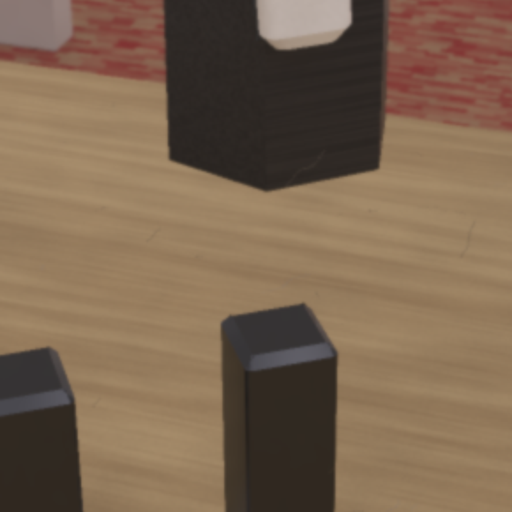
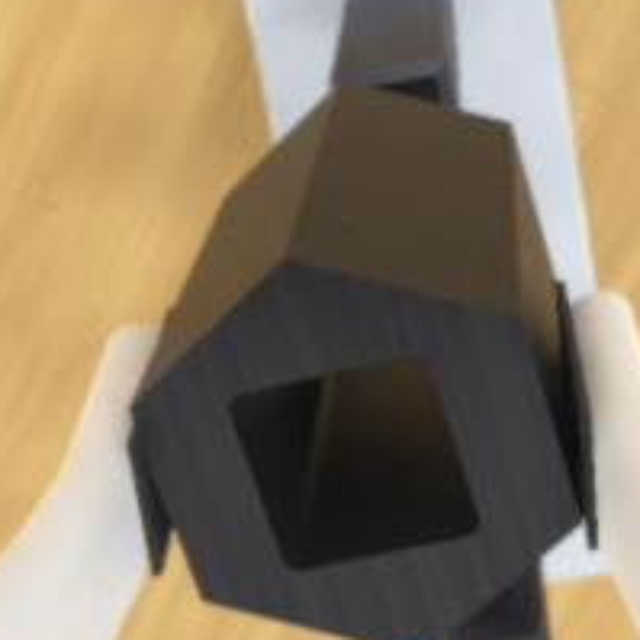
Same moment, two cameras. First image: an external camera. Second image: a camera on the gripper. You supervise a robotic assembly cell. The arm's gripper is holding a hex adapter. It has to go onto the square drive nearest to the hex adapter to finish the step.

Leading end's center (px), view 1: (279, 140)
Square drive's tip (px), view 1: (278, 328)
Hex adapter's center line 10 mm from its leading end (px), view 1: (279, 65)
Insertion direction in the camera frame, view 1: [0.02, 0.86, 0.51]
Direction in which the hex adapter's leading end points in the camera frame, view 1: [0.02, 0.88, 0.48]
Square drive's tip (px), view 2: (397, 127)
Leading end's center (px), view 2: (390, 235)
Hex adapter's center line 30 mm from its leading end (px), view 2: (361, 418)
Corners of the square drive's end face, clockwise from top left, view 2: (338, 87), (438, 71), (455, 166), (356, 181)
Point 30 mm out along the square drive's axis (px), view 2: (390, 248)
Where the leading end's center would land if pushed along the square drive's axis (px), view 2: (396, 125)
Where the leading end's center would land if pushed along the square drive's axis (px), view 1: (279, 328)

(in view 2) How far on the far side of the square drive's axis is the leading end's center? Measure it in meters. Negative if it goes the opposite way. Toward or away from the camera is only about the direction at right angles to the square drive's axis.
-0.0002

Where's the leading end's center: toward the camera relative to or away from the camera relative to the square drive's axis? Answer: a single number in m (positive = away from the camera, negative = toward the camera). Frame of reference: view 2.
-0.0002

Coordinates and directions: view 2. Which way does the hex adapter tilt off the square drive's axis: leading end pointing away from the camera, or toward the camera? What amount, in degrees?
Away, 0.3°

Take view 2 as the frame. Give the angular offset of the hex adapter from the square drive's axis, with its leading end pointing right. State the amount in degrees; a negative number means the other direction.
+2.2

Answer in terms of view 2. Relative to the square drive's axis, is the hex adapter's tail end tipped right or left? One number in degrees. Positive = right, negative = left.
-2.2

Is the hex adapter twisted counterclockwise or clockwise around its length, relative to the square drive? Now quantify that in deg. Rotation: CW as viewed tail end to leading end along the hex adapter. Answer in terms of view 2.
Counterclockwise, 6.4°

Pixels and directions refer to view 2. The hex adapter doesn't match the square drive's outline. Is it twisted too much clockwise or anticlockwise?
anticlockwise
